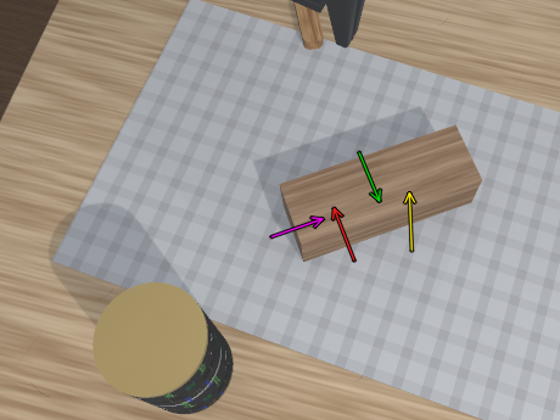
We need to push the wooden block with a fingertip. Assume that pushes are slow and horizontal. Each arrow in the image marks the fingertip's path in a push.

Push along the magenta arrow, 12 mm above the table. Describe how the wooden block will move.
It slides along with almost no turn.

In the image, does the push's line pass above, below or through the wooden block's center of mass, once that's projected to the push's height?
Through it

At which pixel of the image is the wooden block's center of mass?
[379, 193]

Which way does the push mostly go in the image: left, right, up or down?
right

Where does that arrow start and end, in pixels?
From [271, 236] to [322, 219]
